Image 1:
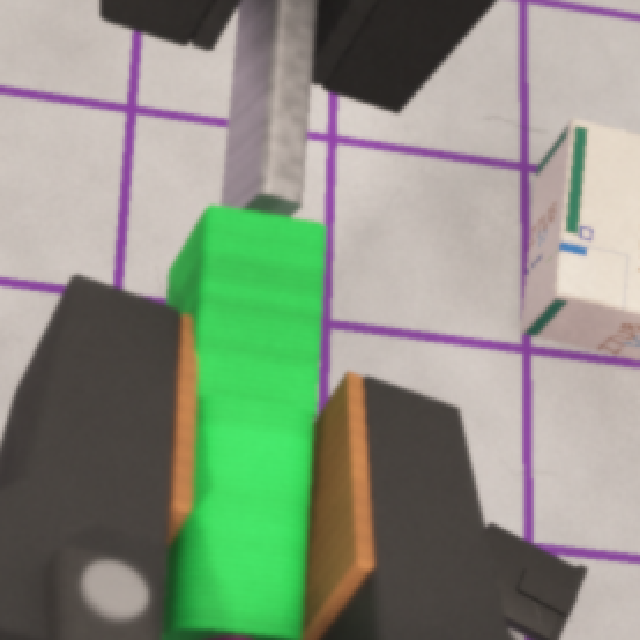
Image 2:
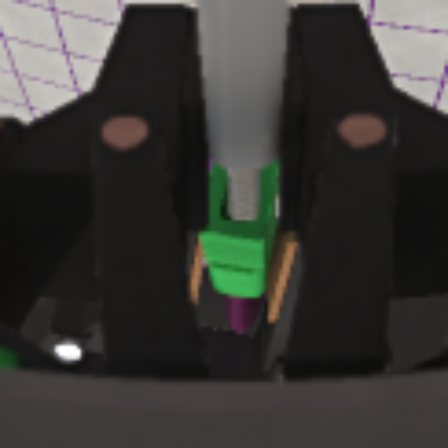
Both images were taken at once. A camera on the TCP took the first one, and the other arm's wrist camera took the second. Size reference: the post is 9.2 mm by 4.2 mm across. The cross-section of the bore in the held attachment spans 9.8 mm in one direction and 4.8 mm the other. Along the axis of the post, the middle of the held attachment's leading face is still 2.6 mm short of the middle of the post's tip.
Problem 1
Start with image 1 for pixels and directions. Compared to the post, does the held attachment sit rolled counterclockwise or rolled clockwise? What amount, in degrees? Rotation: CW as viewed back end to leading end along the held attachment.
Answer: 11° counterclockwise
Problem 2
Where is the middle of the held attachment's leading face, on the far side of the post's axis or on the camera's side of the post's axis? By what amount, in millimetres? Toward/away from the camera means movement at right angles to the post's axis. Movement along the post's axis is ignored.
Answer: 0.6 mm to the far side
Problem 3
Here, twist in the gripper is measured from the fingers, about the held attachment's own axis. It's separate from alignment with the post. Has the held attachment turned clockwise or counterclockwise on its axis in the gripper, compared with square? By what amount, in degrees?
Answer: 6° counterclockwise
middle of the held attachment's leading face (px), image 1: (244, 246)
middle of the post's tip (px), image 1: (259, 218)
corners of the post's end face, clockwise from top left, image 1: (215, 231), (261, 191), (306, 204), (258, 242)
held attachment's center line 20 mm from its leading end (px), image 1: (229, 470)
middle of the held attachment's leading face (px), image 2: (239, 194)
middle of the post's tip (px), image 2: (244, 193)
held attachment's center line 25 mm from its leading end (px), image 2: (243, 240)
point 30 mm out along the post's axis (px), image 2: (244, 251)
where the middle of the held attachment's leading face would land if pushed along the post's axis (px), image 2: (239, 188)
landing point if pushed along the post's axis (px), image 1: (247, 219)
